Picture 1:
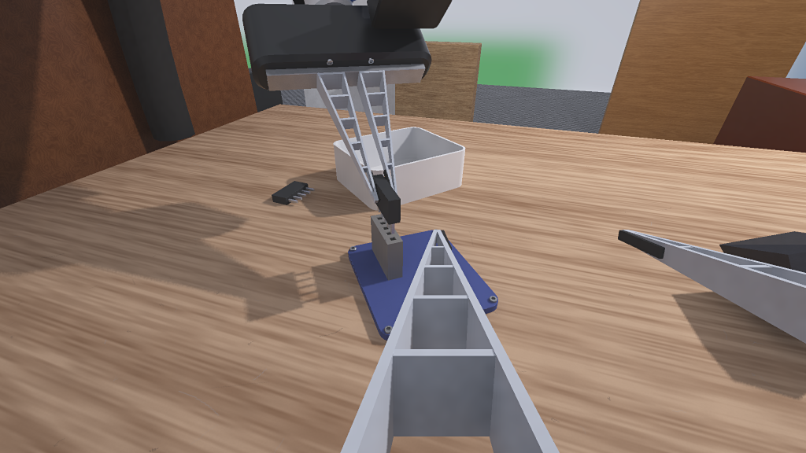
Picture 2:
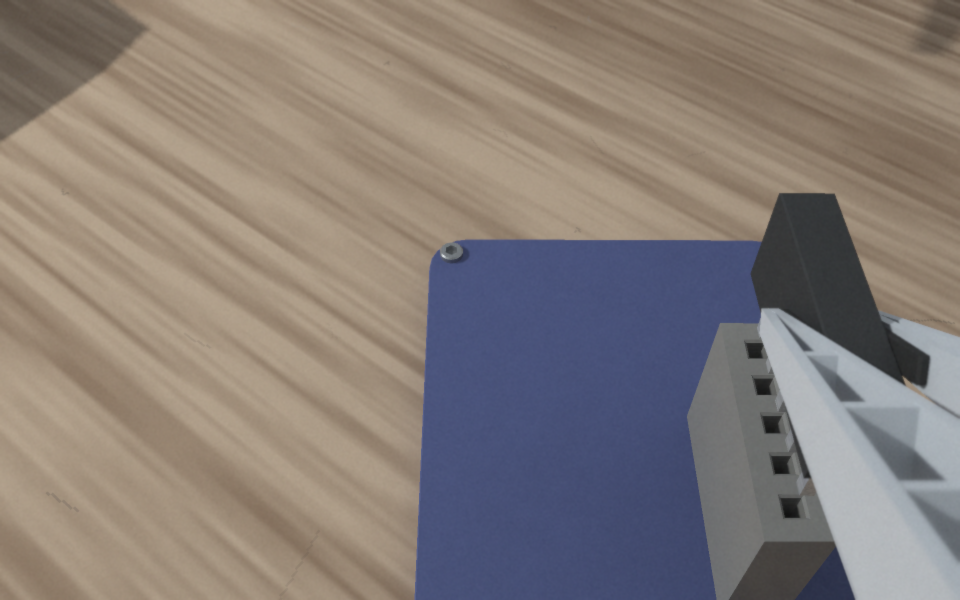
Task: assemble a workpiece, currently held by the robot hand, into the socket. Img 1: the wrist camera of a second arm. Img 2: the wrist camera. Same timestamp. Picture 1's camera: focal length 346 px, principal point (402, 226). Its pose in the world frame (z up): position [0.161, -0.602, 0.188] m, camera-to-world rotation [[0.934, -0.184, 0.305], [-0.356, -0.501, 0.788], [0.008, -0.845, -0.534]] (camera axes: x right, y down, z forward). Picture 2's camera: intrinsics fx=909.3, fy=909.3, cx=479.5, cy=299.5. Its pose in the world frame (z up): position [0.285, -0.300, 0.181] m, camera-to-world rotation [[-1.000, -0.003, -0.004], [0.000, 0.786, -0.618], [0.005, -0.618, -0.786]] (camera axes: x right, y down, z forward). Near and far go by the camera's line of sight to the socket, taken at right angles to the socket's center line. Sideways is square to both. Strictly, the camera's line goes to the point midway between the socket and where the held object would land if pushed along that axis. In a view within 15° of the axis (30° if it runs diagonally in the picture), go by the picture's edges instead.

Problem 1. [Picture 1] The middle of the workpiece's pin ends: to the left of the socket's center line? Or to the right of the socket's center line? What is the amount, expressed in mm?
0 mm
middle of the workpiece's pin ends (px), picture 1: (385, 221)
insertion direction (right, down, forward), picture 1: [-0.01, 0.85, 0.53]
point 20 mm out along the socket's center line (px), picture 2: (807, 359)
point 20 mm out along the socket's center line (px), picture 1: (385, 205)
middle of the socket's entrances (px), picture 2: (774, 423)
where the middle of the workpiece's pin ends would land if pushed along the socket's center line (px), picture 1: (385, 227)
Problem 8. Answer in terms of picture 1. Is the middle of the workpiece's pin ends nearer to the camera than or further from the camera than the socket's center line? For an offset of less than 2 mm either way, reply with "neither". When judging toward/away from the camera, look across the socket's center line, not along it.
neither
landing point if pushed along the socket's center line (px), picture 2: (774, 423)
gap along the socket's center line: 6 mm
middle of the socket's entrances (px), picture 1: (385, 227)
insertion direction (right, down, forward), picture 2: [-0.01, 0.62, 0.79]
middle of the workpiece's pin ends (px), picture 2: (783, 406)
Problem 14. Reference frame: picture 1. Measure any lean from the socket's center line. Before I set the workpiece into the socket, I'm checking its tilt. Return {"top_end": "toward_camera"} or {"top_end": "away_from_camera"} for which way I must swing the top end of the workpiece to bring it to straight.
{"top_end": "away_from_camera"}
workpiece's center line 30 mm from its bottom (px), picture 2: (838, 292)
